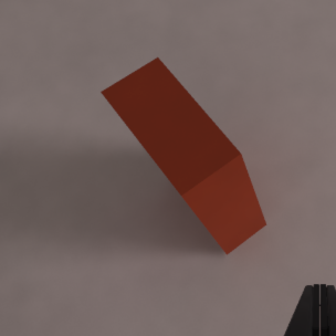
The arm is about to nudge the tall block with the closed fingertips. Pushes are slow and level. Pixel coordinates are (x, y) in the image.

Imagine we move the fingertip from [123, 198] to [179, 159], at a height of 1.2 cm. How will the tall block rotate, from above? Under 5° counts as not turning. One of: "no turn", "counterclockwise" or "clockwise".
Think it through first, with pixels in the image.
In the image, it goes mostly right.
The center of mass is at [197, 169]. Projected to the push's height, it's at [211, 193].
The push's line passes above the center of mass.
Pushing right, above the center of mass, turns it clockwise.
Answer: clockwise
